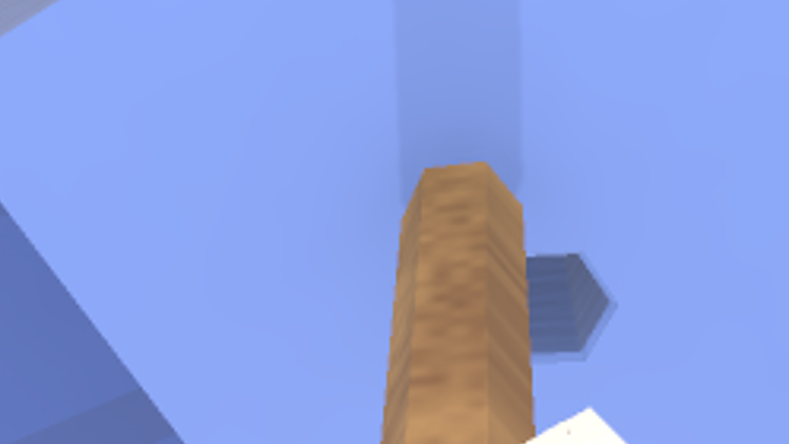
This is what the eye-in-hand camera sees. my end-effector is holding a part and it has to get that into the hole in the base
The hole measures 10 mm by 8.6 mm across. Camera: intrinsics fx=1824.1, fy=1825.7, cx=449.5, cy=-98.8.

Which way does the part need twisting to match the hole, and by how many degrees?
Clockwise, 5°

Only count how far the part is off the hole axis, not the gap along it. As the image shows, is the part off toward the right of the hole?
No

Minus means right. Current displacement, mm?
6.0 mm

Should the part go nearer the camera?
No

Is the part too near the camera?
Yes

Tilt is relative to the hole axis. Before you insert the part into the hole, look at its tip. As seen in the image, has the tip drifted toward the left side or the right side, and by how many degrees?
The right side, 2 degrees
